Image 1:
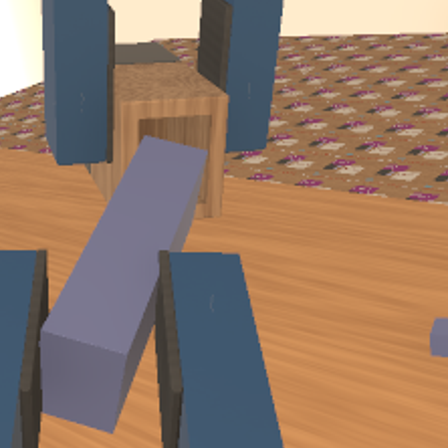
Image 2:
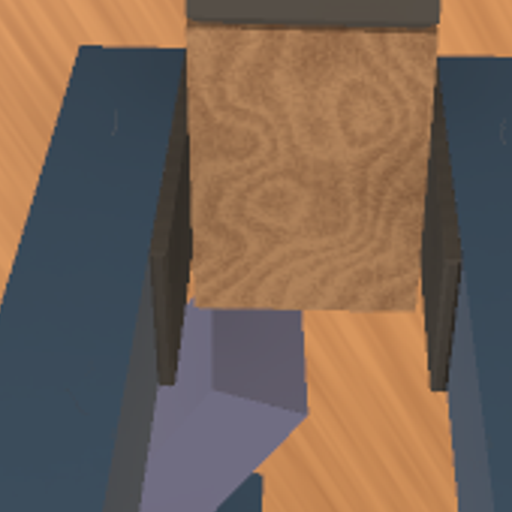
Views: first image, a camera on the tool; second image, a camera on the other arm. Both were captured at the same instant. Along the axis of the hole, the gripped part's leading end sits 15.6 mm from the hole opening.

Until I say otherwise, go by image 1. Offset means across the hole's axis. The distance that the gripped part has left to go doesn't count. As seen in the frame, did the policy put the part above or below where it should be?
Above
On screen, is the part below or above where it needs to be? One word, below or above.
above
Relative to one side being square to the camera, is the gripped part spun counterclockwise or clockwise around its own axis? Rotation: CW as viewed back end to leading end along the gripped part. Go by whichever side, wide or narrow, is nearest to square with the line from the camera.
counterclockwise
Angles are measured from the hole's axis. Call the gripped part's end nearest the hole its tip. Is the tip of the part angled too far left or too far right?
Too far right
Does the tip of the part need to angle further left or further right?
Further left
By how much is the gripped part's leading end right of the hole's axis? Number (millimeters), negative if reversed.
-5.7
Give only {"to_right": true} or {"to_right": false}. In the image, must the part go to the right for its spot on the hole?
{"to_right": true}
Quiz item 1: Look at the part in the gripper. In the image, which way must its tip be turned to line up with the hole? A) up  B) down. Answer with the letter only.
B
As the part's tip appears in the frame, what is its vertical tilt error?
Tip tilted up
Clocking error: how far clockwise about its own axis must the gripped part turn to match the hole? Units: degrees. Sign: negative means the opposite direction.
-7
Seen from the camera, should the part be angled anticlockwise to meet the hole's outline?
Yes
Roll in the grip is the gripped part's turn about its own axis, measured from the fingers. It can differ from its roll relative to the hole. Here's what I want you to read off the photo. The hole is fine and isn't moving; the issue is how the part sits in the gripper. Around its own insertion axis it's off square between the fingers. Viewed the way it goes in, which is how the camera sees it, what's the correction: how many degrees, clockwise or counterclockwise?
6 degrees counterclockwise
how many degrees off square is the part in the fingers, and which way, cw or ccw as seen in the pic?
6° cw
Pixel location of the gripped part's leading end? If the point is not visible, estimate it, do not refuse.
(169, 179)
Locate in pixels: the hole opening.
(174, 162)
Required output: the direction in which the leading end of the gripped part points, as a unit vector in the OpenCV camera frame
[0.27, -0.60, 0.76]
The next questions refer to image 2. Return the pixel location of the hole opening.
(306, 235)
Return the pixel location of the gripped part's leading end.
(259, 342)
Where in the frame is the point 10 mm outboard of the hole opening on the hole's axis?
(304, 299)
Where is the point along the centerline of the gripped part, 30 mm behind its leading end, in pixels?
(159, 456)
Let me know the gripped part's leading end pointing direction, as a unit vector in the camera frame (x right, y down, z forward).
[0.50, -0.64, -0.59]
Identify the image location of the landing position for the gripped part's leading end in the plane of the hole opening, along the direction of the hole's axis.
(259, 243)
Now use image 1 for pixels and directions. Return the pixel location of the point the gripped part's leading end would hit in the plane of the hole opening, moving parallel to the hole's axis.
(150, 156)
